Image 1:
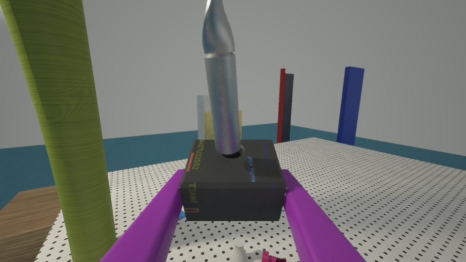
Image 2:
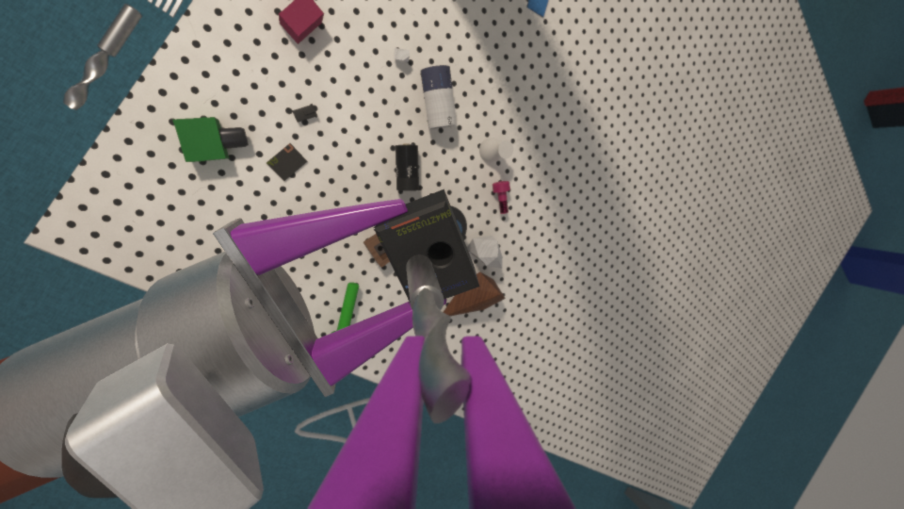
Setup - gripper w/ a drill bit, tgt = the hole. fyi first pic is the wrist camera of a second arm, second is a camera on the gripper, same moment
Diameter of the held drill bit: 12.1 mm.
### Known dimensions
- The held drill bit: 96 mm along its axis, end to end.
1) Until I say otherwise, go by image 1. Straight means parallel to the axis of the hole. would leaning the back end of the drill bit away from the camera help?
no
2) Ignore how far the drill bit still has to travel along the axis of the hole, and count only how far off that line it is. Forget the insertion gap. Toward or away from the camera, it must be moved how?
Away from the camera
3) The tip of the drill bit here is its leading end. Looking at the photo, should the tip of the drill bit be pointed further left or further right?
It should be pointed further left.
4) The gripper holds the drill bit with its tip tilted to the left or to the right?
The tip is tilted to the right.
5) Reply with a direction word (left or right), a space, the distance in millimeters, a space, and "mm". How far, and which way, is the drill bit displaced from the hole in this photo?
left 1.9 mm
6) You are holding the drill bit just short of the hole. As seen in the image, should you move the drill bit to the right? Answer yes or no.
Yes
